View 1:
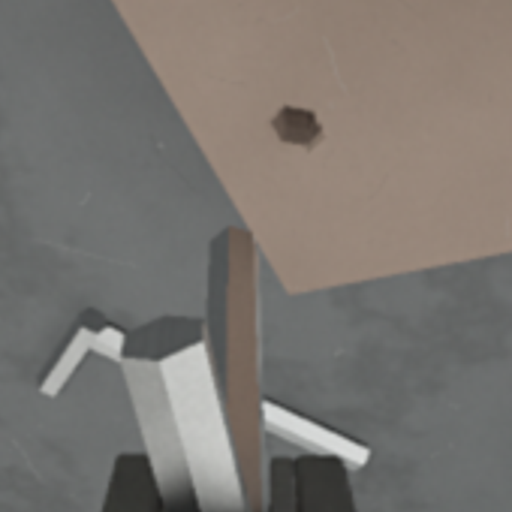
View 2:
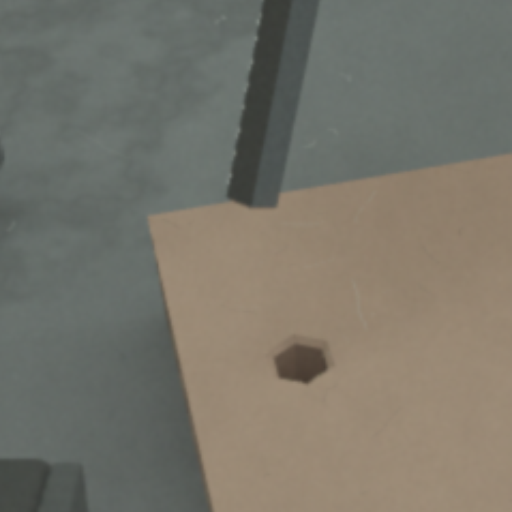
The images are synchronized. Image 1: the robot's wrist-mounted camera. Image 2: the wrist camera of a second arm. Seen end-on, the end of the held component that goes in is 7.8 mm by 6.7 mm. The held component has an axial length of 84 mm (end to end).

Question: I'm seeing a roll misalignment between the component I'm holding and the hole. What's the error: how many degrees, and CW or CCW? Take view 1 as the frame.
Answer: 13° CW
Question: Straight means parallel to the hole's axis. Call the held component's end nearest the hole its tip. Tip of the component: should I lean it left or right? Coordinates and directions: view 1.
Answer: Right.
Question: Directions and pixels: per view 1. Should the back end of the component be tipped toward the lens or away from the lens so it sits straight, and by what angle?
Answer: Away from the lens, 24°
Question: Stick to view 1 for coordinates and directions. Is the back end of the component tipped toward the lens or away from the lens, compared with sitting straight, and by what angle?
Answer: Toward the lens, 24°
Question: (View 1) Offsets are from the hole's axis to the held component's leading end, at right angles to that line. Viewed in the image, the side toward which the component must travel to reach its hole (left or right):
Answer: Right
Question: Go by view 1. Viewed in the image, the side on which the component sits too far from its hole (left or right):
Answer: Left
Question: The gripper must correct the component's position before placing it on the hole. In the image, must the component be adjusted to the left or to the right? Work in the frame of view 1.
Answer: To the right
